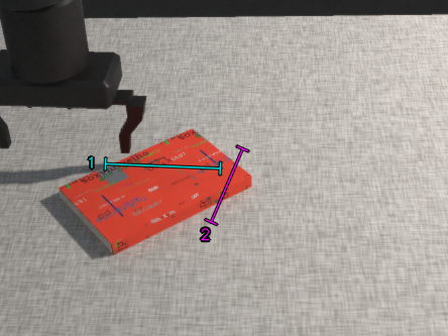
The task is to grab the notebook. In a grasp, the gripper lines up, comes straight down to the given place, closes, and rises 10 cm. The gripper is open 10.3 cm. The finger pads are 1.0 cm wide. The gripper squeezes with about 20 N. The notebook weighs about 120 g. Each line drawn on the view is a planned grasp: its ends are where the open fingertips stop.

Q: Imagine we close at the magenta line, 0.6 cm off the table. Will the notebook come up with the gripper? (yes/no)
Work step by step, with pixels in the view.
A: Open fingertips: (211, 222) and (242, 148)
Way in: clear.
The fingers overlap it by 0.6 cm from their tips.
They meet a corner or a slope.
That's too steep for friction to hold.
Answer: no
